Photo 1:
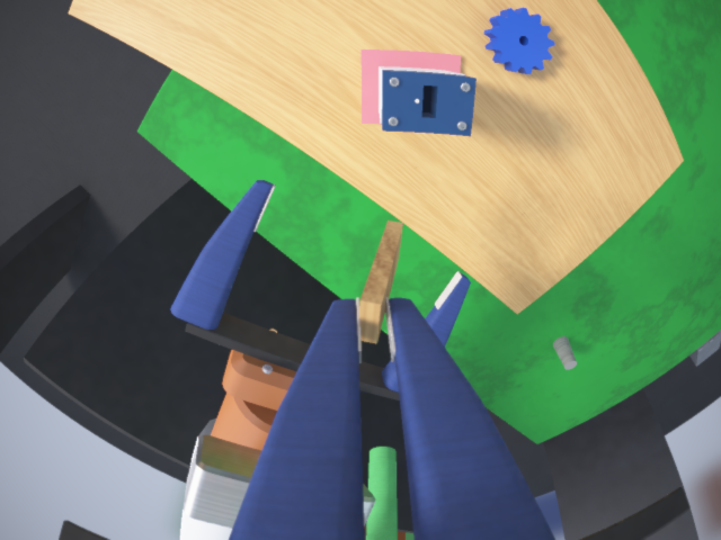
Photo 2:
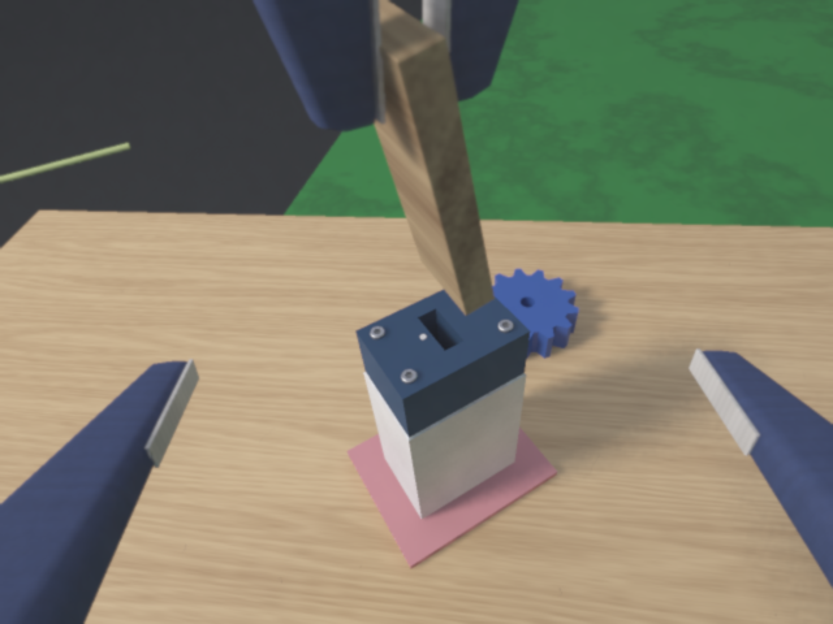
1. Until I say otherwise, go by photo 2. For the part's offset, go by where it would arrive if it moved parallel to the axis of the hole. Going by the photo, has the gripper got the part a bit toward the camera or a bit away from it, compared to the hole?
A bit toward the camera, 46 mm.

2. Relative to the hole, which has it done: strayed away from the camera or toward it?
toward

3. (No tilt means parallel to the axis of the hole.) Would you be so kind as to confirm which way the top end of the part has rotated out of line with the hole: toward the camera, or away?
Toward

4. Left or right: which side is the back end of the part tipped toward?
Left

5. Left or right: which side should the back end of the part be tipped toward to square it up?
Right

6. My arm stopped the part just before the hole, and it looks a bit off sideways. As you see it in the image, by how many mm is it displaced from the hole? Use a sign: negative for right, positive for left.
-4 mm
